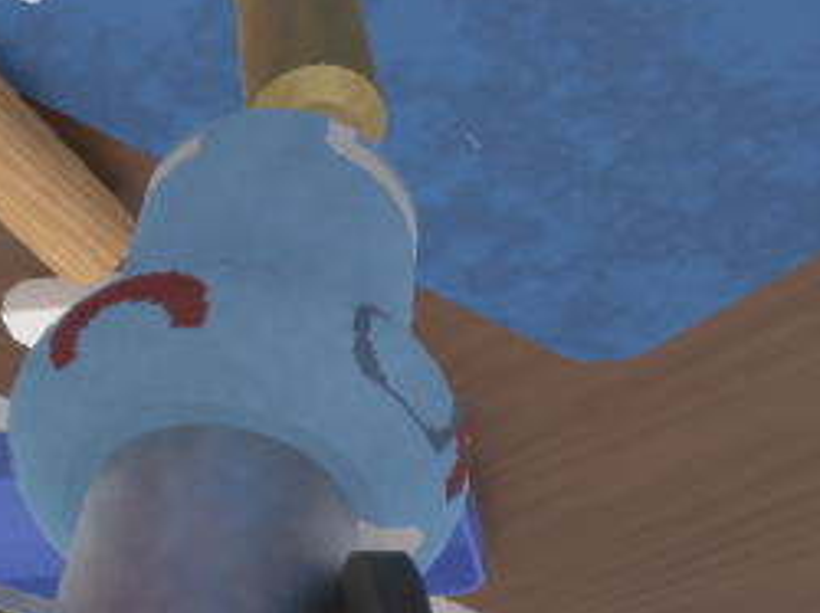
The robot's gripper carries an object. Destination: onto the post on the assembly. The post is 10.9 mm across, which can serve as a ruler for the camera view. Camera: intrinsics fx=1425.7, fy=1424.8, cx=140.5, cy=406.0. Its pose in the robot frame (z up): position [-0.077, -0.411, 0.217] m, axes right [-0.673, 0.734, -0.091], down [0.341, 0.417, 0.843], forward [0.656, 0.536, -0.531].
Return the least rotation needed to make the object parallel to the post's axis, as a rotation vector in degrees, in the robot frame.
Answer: [-7, -7, -3]

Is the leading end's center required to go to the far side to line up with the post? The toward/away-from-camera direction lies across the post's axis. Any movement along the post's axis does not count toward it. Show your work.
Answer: Leading end at x=279, y=225, post at x=318, y=140
Gap along the axis ≈ 14.2 mm
Pushed straight on, it lands at x=266, y=115
Its miss has a component of 32.3 px to the near side
Scale that way ≈ 11.13 px/mm
Offset = 32.3 / 11.13 = 2.9 mm
So: Yes

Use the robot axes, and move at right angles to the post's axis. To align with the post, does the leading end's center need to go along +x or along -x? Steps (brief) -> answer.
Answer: Move right ≈ 3.6 mm, along [-0.79, 0.60, -0.13]
Move to the far side ≈ 2.9 mm, along [0.56, 0.80, 0.23]
x: 3.6 × -0.79 + 2.9 × 0.56 = -1.2 mm
So: -x

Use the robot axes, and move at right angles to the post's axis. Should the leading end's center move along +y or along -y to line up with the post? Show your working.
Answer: Move right ≈ 3.6 mm, along [-0.79, 0.60, -0.13]
Move to the far side ≈ 2.9 mm, along [0.56, 0.80, 0.23]
y: 3.6 × 0.6 + 2.9 × 0.8 = 4.5 mm
So: +y

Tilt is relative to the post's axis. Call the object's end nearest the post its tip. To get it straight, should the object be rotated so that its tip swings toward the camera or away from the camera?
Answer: Toward the camera

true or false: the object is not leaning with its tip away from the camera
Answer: false

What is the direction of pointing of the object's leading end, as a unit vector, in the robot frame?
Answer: [0.12, 0.24, -0.96]

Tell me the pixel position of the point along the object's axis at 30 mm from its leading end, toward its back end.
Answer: x=216, y=546

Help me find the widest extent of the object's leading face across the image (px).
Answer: 272 px

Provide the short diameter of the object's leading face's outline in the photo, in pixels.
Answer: 222 px

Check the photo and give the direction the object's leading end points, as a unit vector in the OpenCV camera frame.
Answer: [0.18, -0.67, 0.72]

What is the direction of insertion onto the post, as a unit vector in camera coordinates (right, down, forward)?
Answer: [0.00, -0.68, 0.73]

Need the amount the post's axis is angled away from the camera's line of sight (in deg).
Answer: 33°
